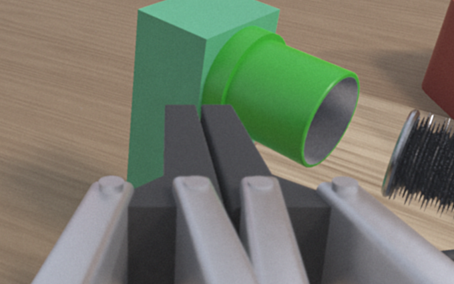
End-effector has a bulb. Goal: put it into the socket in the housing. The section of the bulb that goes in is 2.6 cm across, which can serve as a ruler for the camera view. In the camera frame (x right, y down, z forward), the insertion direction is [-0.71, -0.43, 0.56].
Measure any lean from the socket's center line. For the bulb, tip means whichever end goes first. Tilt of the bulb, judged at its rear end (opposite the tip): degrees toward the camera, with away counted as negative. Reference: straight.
-10°
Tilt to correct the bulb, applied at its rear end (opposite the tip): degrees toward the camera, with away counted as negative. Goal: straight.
10°
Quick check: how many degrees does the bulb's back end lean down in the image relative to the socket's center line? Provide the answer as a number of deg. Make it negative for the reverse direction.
-7
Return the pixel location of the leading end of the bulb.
(396, 152)
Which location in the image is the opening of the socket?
(331, 121)
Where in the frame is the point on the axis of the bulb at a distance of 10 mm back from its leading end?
(435, 164)
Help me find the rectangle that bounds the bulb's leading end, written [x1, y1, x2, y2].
[380, 110, 412, 193]
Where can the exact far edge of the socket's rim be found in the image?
(346, 128)
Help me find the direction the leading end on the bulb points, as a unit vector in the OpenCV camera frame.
[-0.84, -0.32, 0.43]
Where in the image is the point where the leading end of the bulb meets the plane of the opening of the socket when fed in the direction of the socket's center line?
(331, 122)
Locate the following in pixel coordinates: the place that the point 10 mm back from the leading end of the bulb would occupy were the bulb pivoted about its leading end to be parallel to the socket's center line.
(432, 168)
